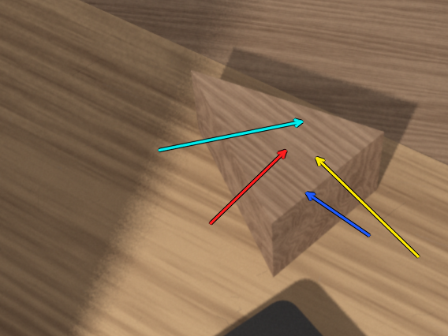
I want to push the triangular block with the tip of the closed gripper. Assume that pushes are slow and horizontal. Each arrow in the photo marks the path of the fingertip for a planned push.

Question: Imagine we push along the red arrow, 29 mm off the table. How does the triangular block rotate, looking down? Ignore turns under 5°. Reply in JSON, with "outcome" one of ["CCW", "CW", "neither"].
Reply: {"outcome": "CCW"}
